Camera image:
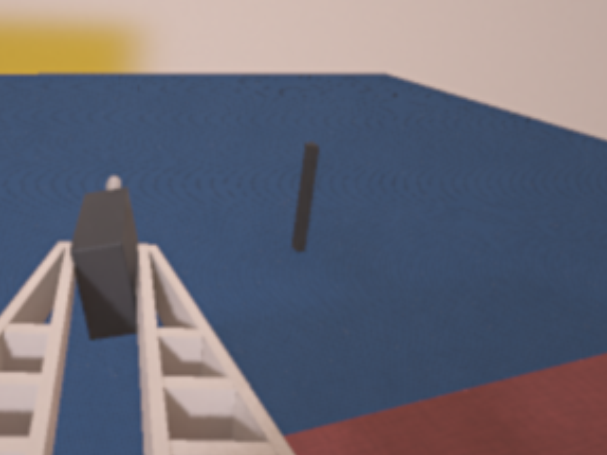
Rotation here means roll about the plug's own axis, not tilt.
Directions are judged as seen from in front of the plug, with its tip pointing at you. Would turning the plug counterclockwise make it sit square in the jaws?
Yes
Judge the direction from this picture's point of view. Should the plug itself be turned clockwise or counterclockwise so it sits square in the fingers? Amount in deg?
14 degrees clockwise
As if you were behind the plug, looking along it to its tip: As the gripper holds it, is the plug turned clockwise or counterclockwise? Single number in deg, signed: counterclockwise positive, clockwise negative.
14
